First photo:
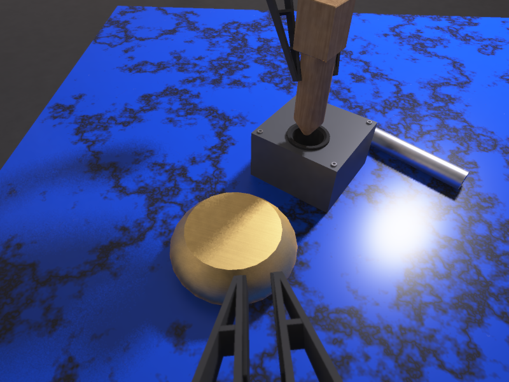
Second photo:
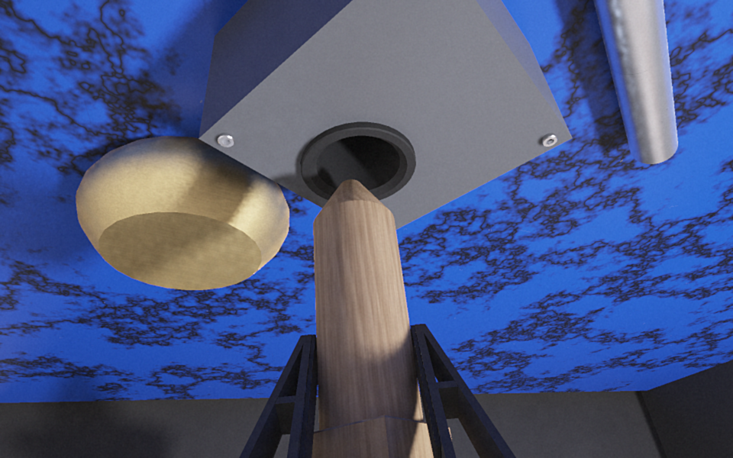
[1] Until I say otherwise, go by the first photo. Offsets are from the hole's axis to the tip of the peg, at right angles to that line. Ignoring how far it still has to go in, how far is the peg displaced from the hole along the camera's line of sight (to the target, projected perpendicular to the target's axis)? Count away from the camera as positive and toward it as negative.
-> -3.5 mm

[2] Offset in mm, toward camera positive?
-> 3.5 mm

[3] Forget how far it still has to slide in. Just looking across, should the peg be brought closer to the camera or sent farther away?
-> farther away

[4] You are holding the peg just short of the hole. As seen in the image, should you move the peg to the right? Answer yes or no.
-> Yes

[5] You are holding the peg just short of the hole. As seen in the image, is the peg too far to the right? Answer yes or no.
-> No

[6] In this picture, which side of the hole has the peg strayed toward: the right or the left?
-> It has strayed toward the left.
